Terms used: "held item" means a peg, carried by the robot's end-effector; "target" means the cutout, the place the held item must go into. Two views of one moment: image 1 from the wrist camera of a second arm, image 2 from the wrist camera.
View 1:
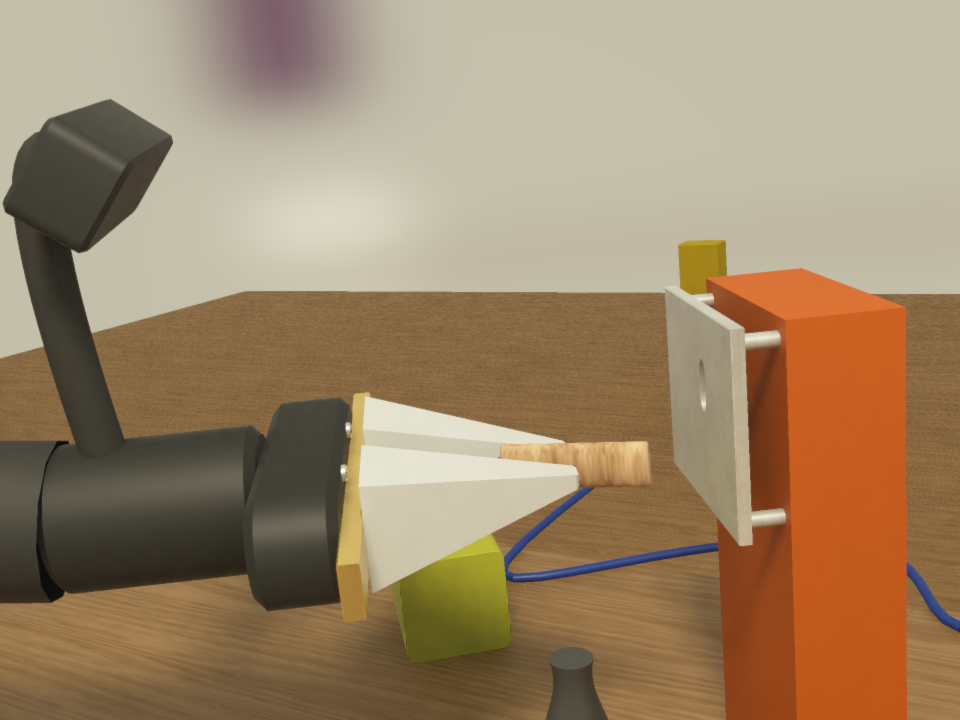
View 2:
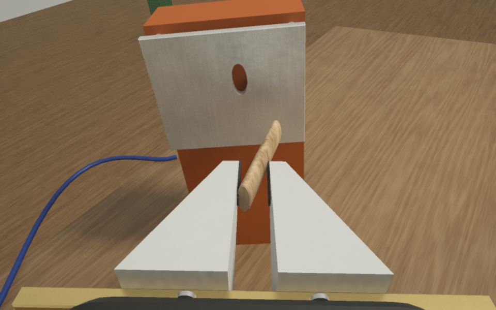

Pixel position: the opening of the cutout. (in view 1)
(702, 385)

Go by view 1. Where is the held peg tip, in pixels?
(649, 464)

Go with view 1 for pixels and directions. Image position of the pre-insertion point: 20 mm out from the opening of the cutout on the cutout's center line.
(640, 391)

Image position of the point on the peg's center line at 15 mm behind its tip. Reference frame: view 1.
(601, 464)

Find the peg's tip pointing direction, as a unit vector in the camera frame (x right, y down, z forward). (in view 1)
[0.97, -0.04, -0.26]

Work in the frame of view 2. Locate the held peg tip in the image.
(275, 132)

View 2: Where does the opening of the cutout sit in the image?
(239, 79)

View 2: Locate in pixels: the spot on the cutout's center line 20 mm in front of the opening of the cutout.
(237, 99)

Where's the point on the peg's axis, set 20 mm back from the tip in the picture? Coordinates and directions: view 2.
(263, 157)

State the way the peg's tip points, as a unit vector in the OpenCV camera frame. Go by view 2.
[0.33, -0.61, 0.72]

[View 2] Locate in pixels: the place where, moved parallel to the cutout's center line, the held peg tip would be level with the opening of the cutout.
(274, 109)

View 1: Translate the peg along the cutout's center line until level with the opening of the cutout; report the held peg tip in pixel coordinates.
(719, 456)

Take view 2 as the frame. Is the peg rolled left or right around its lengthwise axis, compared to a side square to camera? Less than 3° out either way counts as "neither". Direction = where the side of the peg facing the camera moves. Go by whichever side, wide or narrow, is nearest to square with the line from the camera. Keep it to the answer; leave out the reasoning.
left

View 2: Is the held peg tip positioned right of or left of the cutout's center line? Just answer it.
right

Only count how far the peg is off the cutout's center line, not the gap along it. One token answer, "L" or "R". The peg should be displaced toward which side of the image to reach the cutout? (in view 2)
L

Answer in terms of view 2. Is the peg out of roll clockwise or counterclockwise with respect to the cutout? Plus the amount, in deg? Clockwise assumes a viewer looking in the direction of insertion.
clockwise, 5°

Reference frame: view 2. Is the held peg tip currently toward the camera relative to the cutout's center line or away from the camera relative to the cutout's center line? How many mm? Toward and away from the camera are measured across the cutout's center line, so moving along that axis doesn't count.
away, 17.2 mm

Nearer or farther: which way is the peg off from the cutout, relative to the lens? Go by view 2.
Farther

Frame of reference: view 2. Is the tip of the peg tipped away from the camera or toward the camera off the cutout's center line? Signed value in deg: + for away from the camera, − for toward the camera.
-2

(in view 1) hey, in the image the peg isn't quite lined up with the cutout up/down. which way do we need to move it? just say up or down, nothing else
up

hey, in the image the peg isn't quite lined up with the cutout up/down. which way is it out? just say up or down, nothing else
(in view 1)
down
